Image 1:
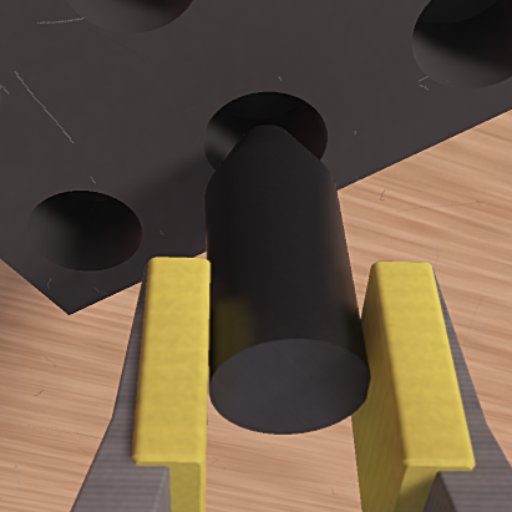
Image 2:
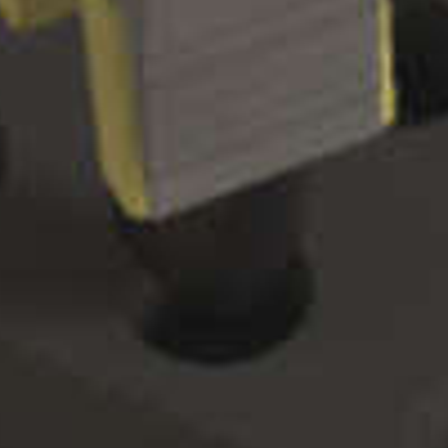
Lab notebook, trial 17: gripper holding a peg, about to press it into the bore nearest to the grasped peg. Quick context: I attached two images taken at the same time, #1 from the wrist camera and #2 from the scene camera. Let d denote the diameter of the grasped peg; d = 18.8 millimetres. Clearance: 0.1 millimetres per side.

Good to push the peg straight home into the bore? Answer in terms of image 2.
Yes. It's lined up and straight, so push it straight in.
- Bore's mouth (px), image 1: x=265, y=141
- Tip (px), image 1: x=265, y=146
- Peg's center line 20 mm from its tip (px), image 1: x=275, y=241
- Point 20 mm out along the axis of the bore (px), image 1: x=274, y=236
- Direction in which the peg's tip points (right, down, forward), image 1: [-0.03, -0.66, 0.75]
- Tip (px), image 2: x=216, y=282
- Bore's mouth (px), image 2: x=216, y=289
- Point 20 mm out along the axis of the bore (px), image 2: x=208, y=152
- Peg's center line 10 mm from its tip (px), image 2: x=212, y=214
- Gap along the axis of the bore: 1 mm
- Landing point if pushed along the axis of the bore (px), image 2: x=216, y=289
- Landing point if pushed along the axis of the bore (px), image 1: x=265, y=141
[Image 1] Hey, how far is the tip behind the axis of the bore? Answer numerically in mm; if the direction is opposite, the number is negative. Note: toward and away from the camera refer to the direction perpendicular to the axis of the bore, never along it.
0
